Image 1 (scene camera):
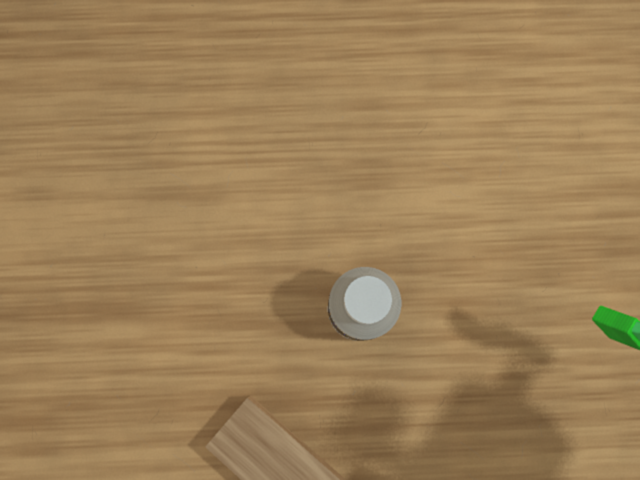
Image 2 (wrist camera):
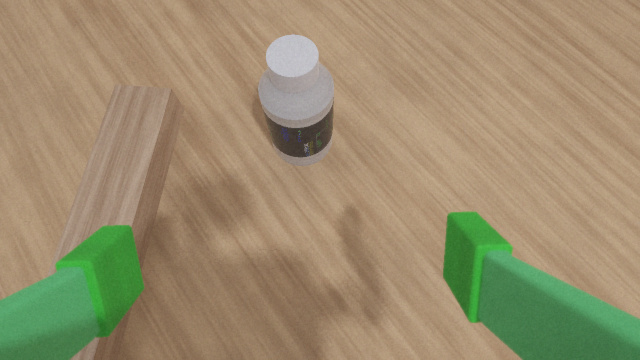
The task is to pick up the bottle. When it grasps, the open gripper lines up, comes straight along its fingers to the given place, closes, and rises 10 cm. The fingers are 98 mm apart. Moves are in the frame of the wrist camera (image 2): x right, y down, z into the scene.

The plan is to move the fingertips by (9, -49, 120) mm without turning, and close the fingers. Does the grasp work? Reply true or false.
false

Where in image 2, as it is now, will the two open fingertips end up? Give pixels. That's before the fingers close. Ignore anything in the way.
(243, 142) and (395, 136)

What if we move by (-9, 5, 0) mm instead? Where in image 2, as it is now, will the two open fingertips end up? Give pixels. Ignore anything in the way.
(111, 273) and (417, 261)

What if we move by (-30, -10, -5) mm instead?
(33, 229) and (351, 217)
